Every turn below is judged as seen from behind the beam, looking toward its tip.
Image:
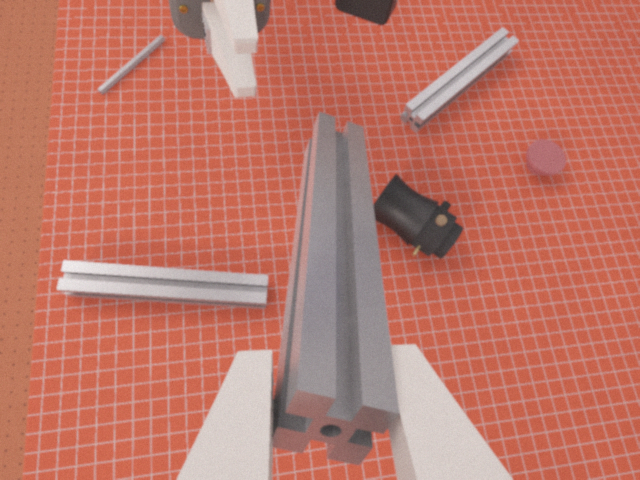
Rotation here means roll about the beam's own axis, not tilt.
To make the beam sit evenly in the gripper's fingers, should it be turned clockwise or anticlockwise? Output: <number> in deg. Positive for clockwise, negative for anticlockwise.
-18
